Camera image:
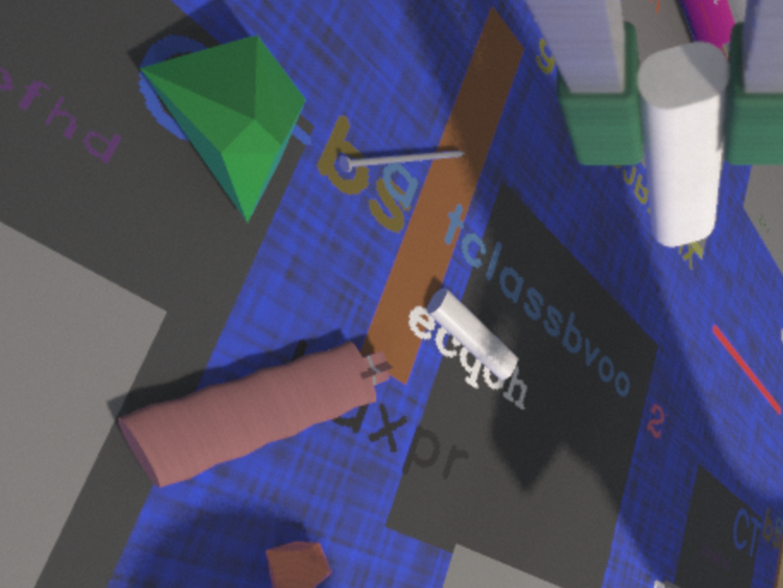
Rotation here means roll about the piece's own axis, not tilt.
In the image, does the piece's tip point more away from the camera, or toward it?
away

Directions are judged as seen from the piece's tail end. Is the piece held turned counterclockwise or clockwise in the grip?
counterclockwise
